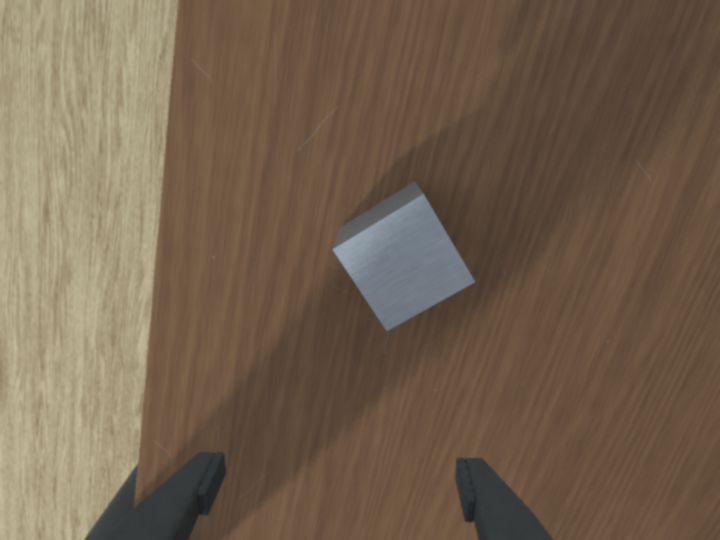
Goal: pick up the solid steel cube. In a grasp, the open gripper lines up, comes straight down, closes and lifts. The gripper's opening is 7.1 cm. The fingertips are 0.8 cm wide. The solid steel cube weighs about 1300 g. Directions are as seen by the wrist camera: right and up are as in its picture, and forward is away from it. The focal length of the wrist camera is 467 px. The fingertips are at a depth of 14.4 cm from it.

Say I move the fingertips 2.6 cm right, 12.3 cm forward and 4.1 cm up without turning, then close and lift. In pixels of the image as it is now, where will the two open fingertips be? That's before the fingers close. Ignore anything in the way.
(332, 302) and (456, 304)

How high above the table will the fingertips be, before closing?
3.9 cm

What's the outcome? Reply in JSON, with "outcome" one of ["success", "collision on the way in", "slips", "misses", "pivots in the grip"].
{"outcome": "slips"}

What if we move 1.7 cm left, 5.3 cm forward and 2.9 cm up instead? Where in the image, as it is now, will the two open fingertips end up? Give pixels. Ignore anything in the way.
(220, 342) and (388, 345)

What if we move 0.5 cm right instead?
(240, 462) and (470, 467)

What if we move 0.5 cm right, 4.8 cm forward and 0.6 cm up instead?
(271, 400) and (443, 403)

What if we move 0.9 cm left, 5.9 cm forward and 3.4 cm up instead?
(243, 329) and (406, 331)

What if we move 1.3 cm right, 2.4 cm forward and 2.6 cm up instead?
(279, 363) and (477, 366)

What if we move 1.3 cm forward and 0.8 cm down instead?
(237, 468) and (447, 473)

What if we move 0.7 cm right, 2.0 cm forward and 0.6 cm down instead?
(260, 456) and (462, 460)
